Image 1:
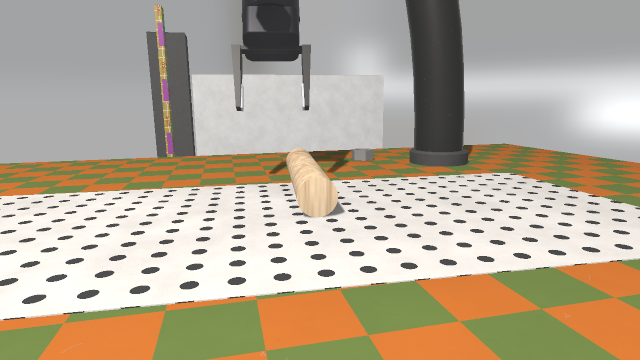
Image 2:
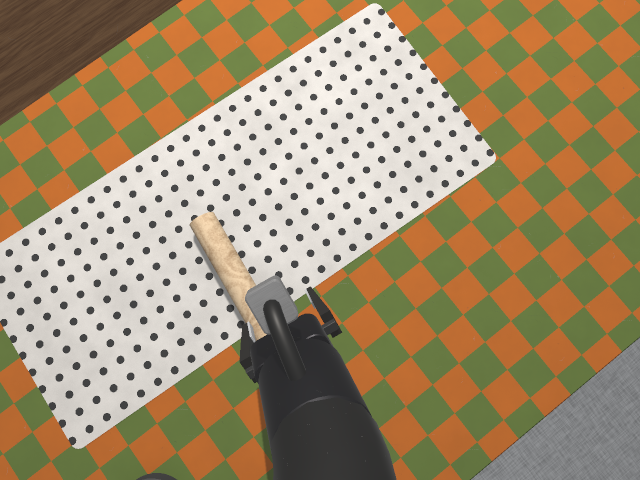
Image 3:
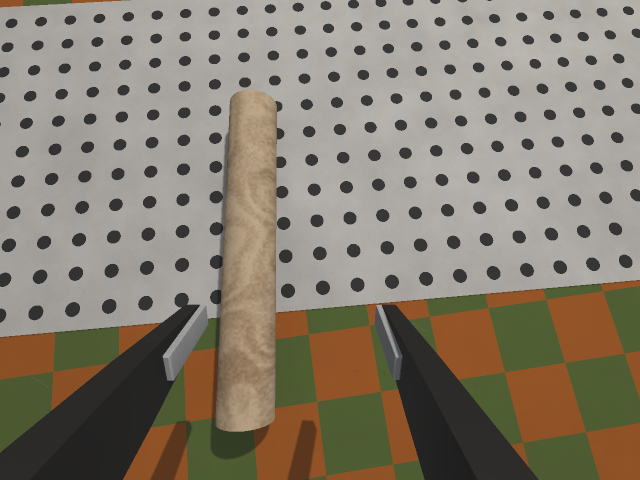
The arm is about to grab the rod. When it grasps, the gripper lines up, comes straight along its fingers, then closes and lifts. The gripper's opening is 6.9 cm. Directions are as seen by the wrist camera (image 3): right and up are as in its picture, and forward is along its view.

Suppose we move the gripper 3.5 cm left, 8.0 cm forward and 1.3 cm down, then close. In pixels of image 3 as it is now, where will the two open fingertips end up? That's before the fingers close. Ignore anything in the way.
(201, 303) and (302, 303)

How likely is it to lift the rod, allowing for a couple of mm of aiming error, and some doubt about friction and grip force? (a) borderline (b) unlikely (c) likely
c

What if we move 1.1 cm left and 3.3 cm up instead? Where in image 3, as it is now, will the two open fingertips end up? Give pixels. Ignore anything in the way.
(180, 233) and (348, 233)

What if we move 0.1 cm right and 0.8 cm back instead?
(201, 319) and (380, 319)

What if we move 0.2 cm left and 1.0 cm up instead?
(202, 289) and (369, 289)

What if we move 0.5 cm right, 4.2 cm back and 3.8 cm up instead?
(166, 210) and (423, 211)

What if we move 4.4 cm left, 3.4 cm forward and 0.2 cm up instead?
(149, 294) and (280, 294)

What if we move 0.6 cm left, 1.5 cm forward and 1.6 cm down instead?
(207, 341) and (356, 341)

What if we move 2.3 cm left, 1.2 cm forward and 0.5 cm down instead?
(166, 318) and (318, 318)
